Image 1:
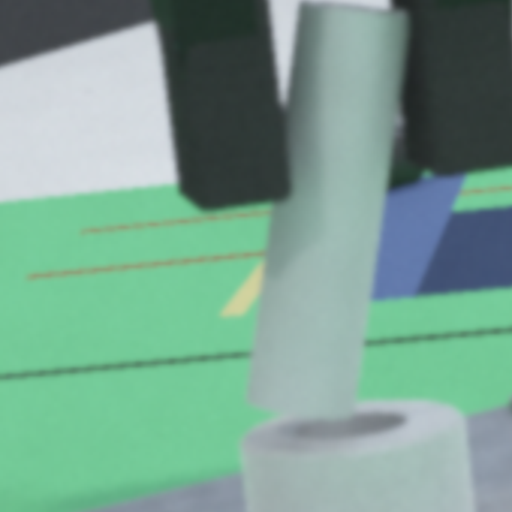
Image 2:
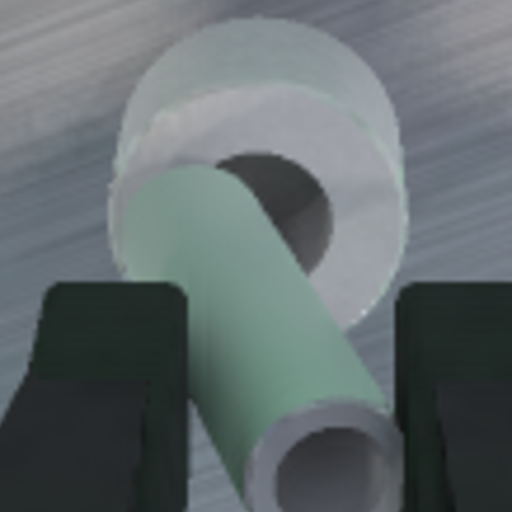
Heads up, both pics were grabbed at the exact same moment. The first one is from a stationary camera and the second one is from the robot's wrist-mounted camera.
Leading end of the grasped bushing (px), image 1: (299, 407)
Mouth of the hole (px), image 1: (351, 425)
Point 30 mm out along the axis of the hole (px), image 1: (308, 51)
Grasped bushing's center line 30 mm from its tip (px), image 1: (351, 30)
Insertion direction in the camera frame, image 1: [0.12, 0.96, 0.23]
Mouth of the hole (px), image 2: (257, 223)
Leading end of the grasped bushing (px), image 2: (191, 234)
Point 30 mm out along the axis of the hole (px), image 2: (250, 447)
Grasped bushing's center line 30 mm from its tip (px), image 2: (321, 462)
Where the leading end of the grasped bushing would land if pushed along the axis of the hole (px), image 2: (192, 221)
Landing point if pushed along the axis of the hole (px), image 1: (302, 432)
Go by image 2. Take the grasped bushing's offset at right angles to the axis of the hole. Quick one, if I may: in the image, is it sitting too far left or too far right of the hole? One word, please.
left
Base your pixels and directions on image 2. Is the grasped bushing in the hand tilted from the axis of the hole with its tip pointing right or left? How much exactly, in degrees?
Left, 14°
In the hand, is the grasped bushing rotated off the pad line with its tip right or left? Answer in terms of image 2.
Left
